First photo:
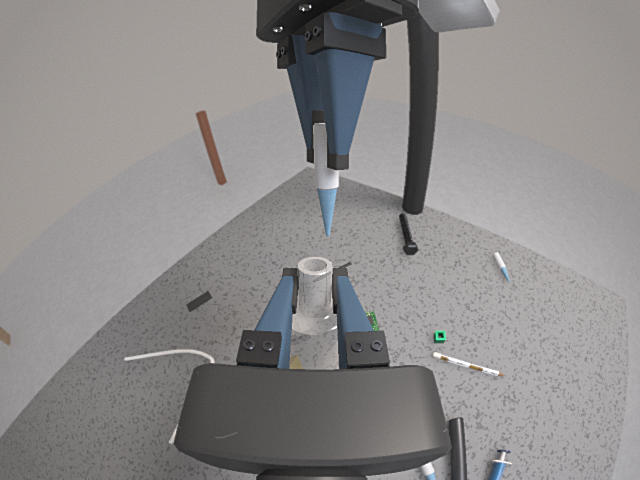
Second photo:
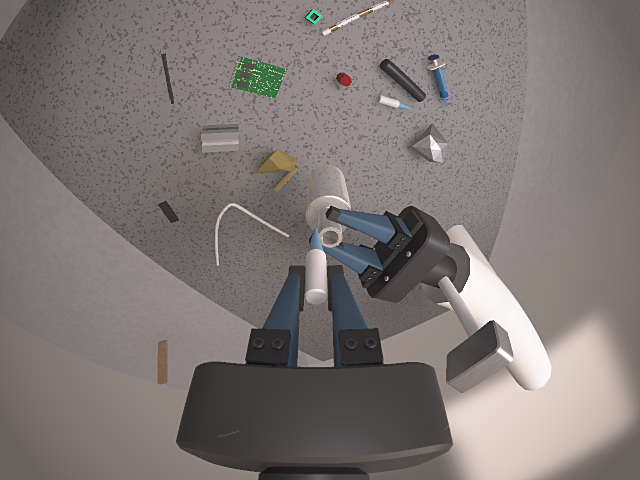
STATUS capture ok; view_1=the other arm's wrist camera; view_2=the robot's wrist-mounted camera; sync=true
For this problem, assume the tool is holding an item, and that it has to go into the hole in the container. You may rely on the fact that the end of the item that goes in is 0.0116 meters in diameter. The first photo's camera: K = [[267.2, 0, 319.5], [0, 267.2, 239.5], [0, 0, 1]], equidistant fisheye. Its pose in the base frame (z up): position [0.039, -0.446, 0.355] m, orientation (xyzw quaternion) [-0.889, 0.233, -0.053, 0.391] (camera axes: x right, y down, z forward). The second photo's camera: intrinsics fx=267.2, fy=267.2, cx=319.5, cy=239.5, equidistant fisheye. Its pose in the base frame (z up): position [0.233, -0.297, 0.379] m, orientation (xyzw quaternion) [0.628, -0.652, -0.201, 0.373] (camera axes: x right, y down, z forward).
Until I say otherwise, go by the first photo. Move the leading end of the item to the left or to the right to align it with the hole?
Left
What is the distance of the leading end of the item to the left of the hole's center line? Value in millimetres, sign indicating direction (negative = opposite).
-8
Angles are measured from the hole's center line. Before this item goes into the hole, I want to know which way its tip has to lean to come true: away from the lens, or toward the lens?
Toward the lens
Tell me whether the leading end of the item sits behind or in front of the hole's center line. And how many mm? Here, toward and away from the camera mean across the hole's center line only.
Behind, 18 mm
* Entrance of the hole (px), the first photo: (314, 264)
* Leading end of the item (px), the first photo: (327, 235)
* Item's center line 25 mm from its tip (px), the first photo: (327, 196)
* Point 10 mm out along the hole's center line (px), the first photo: (314, 249)
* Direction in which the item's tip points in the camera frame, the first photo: [0.03, 0.89, 0.46]
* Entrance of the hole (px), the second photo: (330, 237)
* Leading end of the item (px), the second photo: (315, 229)
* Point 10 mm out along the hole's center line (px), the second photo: (330, 245)
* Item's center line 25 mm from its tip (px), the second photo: (315, 250)
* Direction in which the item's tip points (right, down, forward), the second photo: [-0.02, -0.61, 0.79]
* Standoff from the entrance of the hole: 11 mm
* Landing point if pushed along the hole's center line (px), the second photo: (315, 221)
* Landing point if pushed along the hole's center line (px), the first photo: (327, 250)
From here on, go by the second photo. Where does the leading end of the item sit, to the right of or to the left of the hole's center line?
Left
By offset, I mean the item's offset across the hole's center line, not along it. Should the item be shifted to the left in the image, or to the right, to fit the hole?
It should be shifted to the right.
